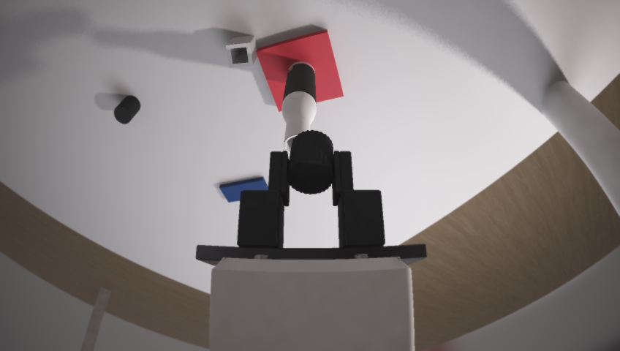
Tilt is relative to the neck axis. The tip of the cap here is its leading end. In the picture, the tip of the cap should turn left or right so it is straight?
left

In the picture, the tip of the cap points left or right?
right

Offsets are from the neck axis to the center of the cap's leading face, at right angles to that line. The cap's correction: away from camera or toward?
Away from the camera.

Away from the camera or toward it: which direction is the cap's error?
Toward the camera.

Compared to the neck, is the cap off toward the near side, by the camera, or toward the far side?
Toward the near side, 8.1 mm.

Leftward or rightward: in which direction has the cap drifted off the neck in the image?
Rightward

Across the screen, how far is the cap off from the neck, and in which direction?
8.0 mm to the right

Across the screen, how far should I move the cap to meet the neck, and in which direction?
8.0 mm to the left
